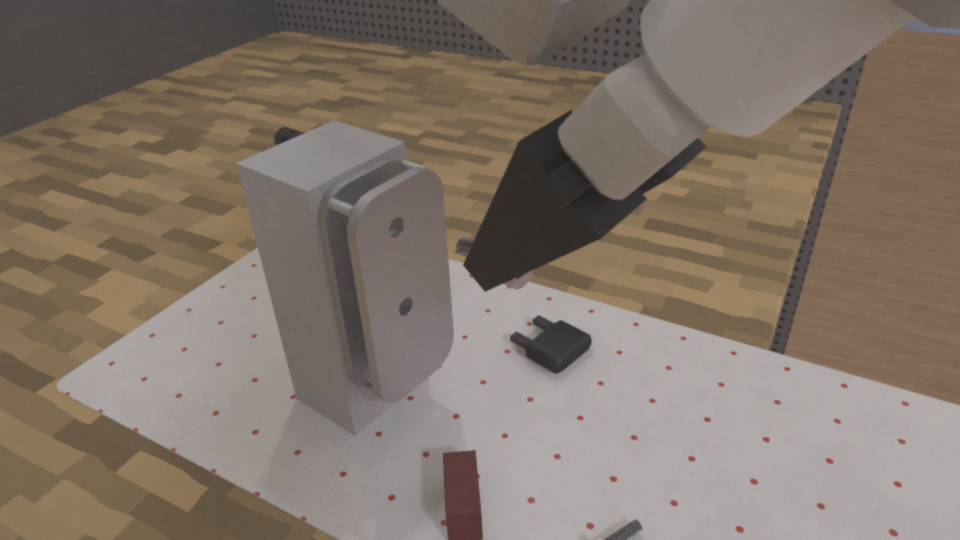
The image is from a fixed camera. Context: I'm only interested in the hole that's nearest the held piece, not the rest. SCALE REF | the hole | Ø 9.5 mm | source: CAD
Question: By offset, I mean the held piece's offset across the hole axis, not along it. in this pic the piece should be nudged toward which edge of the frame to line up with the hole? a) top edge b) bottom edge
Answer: b
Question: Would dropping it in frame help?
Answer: Yes
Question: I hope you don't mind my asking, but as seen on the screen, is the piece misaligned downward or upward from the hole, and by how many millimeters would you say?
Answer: Upward, 3.3 mm
